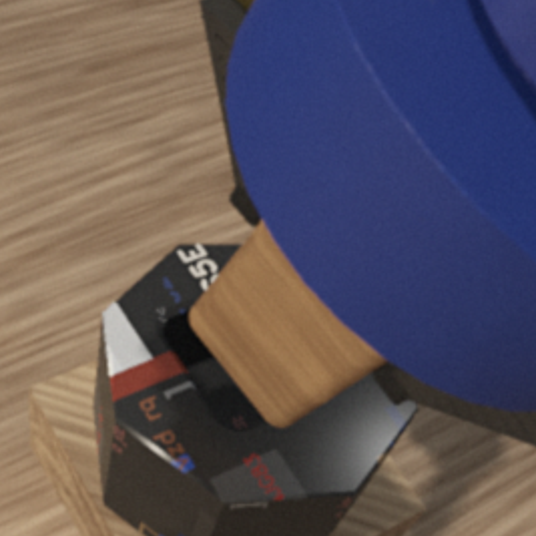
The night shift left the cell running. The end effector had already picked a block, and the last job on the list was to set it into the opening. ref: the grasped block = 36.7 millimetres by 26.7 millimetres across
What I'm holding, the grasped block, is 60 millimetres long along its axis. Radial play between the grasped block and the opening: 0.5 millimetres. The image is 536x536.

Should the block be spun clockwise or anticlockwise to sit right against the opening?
clockwise

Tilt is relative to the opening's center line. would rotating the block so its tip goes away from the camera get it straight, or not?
no

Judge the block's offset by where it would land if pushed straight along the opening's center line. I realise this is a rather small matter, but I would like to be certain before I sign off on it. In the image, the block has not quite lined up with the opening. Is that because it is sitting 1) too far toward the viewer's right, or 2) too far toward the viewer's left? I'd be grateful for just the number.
1

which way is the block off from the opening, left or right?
right

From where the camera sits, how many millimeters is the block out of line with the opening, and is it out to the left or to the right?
6.6 mm, to the right

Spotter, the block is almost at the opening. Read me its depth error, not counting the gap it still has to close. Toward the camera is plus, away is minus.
+5.6 mm

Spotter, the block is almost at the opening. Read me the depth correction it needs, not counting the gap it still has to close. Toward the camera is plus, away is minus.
-5.6 mm

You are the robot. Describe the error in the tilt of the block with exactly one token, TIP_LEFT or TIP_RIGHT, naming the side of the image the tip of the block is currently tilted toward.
TIP_LEFT

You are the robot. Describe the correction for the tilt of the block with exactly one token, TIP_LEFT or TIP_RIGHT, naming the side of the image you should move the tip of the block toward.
TIP_RIGHT
